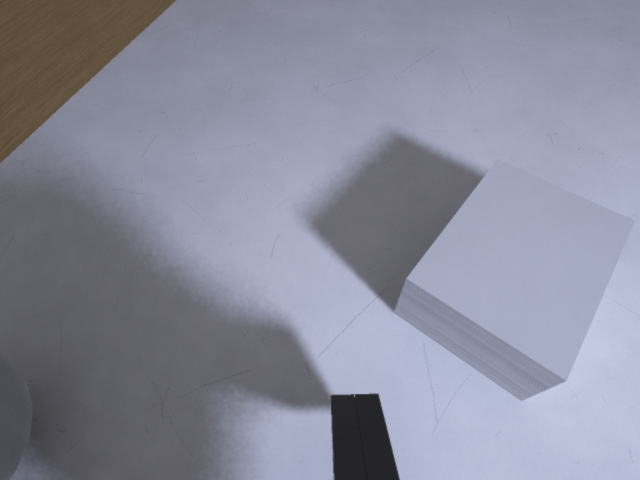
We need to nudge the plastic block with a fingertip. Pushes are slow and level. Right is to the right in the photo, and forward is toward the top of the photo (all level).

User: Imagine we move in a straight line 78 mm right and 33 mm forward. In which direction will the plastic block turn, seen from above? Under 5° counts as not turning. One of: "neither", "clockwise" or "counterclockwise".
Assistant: counterclockwise

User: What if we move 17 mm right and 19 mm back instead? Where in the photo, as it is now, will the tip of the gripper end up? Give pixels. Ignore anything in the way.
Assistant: [408, 478]
